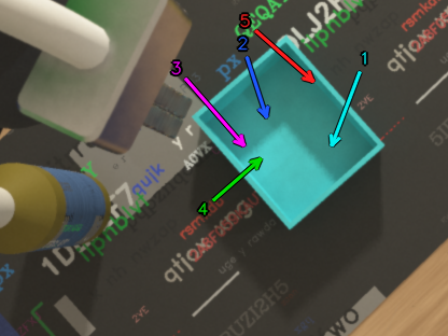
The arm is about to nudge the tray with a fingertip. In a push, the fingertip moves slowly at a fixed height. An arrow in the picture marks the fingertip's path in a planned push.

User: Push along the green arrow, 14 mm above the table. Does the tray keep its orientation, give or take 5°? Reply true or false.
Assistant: true
